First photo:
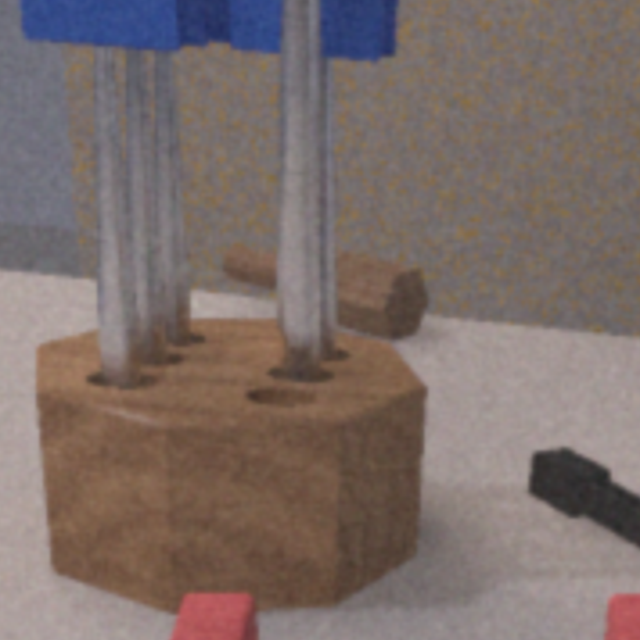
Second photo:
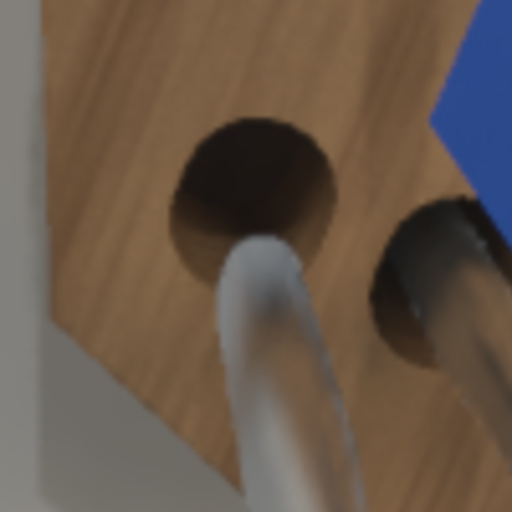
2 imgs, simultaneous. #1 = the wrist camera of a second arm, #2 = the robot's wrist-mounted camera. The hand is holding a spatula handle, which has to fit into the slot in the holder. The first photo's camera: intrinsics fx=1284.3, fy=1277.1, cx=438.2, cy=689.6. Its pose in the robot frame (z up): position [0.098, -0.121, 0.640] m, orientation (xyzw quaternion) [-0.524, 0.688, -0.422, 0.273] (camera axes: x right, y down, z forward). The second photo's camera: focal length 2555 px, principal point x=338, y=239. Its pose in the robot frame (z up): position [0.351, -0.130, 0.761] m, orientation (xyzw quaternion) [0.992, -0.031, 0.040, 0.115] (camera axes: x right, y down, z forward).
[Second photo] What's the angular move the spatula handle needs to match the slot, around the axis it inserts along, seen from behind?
5 degrees clockwise
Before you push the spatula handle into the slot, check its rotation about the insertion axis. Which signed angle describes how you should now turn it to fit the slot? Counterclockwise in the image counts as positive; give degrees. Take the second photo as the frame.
-5°
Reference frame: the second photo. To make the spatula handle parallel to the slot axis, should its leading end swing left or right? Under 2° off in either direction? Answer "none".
none
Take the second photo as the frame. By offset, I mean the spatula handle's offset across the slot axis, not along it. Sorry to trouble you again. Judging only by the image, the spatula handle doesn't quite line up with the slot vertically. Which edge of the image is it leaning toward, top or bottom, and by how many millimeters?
Bottom, 3.1 mm
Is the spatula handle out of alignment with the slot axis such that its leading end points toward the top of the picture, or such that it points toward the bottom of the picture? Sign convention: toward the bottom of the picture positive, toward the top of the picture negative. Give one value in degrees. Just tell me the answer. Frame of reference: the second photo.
0
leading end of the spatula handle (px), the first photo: x=297, y=345
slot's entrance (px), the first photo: x=281, y=396
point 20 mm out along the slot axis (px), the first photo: x=282, y=300
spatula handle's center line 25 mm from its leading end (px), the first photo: x=298, y=219
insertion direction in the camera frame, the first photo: [-0.07, 0.87, 0.50]
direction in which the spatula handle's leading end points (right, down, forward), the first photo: [-0.07, 0.87, 0.50]
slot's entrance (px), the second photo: x=253, y=207
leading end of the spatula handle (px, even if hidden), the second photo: x=255, y=276
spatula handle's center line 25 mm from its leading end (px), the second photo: x=275, y=363
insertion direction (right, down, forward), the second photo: [-0.09, -0.23, 0.97]
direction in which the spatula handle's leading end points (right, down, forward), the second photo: [-0.09, -0.22, 0.97]
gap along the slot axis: 11.0 mm
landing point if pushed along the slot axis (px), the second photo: x=248, y=244
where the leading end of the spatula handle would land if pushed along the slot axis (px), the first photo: x=296, y=397
